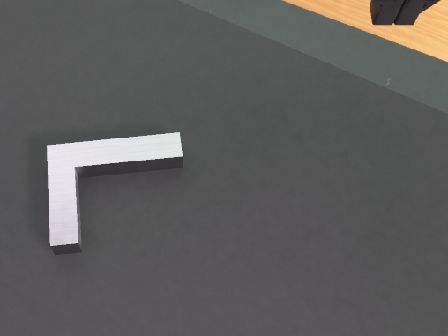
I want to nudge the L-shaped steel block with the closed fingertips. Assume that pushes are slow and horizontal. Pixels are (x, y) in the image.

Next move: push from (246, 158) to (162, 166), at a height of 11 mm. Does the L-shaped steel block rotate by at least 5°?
No.
